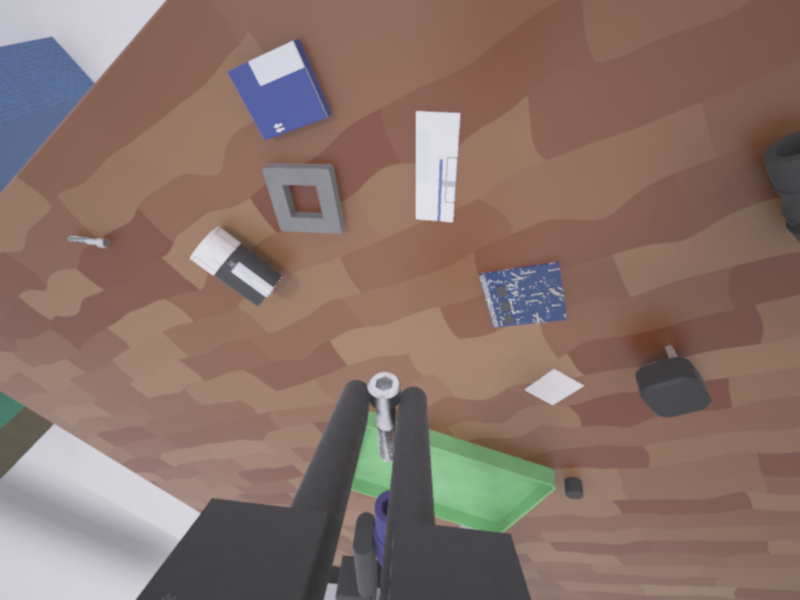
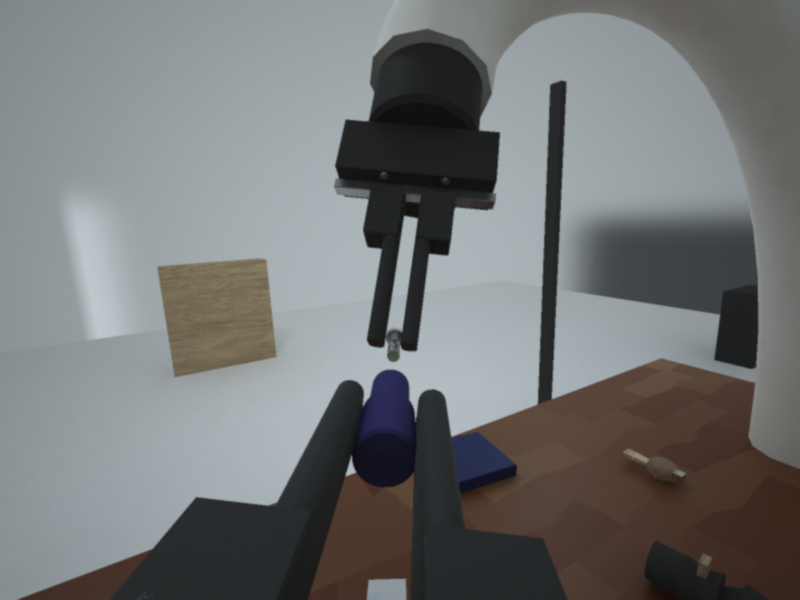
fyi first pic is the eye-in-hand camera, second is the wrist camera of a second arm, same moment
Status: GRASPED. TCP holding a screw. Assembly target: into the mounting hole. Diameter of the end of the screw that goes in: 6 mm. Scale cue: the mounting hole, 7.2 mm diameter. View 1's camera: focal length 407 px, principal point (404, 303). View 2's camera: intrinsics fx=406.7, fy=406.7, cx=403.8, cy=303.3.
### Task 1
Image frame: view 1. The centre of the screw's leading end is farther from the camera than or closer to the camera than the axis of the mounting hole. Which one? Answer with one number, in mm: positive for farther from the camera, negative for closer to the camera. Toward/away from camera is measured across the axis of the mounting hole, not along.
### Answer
0.6
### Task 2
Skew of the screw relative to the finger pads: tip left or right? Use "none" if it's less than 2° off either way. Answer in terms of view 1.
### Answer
right
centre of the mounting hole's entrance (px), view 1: (391, 506)
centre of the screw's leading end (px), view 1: (388, 453)
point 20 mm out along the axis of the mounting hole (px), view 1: (389, 481)
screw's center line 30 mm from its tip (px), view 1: (385, 398)
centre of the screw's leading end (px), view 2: (393, 356)
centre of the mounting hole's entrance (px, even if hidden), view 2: (390, 386)
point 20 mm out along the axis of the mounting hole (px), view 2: (392, 367)
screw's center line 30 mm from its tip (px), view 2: (394, 338)
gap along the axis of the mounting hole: 37.4 mm
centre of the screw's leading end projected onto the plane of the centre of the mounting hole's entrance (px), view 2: (390, 387)
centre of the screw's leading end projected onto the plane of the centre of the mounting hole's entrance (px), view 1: (391, 504)
